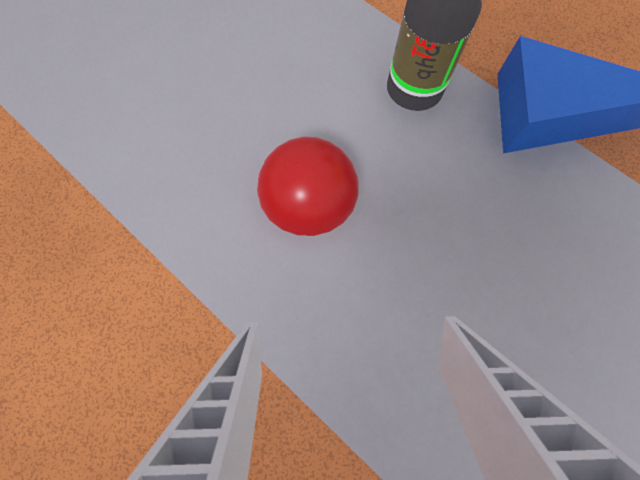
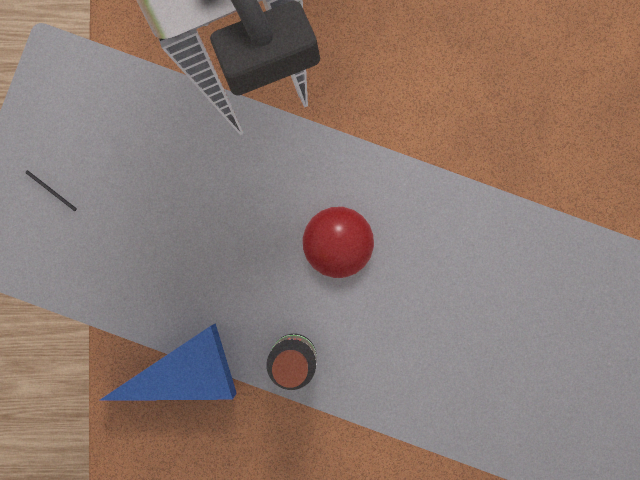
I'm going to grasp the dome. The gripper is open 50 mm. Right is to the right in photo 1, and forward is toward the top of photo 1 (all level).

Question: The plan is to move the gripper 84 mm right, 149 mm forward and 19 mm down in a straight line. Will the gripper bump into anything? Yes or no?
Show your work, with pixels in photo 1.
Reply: Path of the gripper's tip: (351, 346) to (529, 1)
Height above the table: 120 mm to 101 mm
Nothing is in the way.
Answer: No
